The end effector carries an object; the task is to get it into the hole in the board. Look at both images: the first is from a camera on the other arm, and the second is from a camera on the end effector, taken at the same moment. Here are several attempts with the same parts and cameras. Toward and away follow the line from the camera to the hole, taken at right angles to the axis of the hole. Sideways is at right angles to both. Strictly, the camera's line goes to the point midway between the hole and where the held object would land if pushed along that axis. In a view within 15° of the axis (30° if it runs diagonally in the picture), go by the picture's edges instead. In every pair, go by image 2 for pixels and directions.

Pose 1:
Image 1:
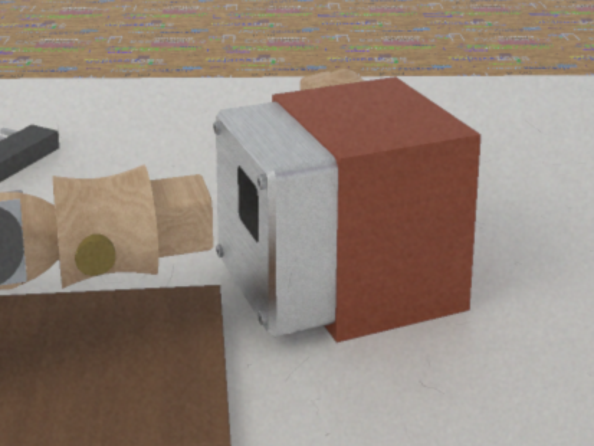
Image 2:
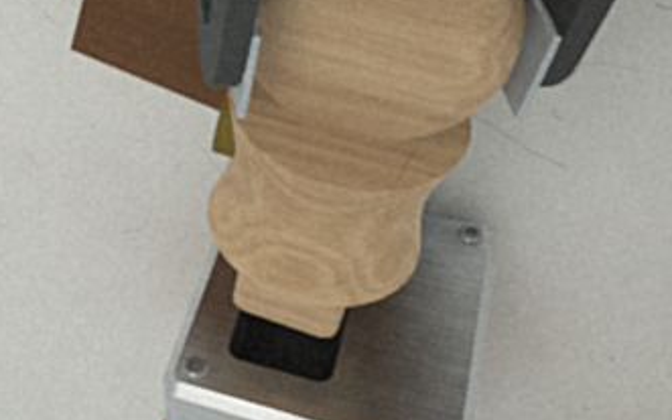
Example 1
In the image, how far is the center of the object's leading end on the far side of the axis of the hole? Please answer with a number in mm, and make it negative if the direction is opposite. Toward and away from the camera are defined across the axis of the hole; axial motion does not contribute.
0.1
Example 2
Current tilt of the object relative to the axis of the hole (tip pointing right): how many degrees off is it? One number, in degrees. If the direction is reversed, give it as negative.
-6
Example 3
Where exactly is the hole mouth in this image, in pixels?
(288, 328)

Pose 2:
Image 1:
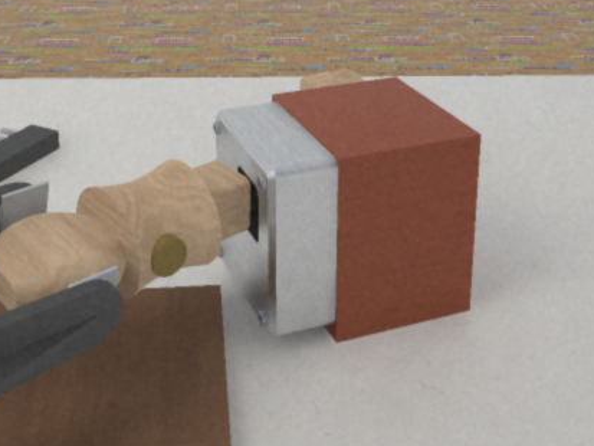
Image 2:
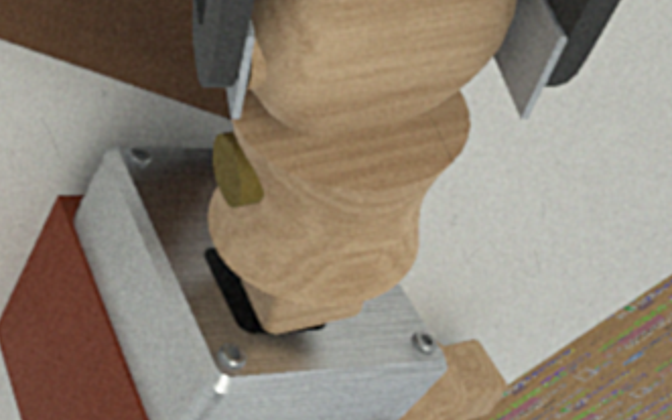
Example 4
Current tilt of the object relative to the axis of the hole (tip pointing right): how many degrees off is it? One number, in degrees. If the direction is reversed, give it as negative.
12
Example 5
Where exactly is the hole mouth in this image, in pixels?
(264, 288)
